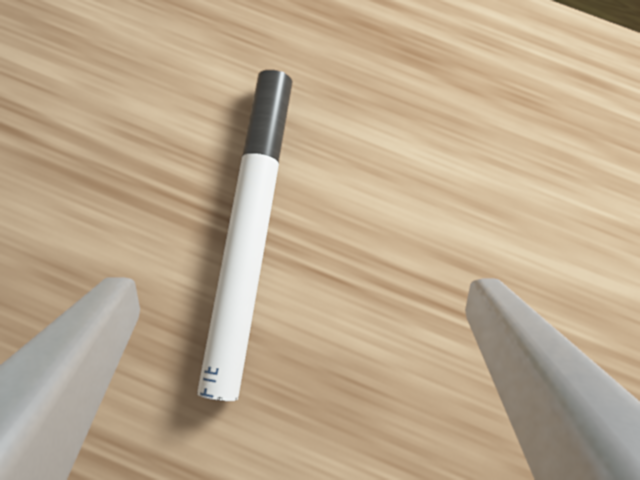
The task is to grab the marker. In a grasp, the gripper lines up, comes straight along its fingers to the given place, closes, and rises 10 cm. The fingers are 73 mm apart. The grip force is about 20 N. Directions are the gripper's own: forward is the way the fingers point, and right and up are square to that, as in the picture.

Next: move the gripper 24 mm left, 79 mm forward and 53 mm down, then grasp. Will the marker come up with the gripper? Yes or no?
Yes

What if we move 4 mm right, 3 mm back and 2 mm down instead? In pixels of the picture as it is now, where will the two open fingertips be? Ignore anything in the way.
(154, 309) and (487, 310)

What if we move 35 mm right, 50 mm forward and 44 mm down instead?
(299, 318) and (502, 318)

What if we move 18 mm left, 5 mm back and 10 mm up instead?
(32, 268) and (394, 270)

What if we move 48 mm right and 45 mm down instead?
(345, 435) and (615, 434)

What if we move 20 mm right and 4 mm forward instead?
(233, 285) and (548, 286)

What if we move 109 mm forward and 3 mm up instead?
(217, 139) and (392, 141)
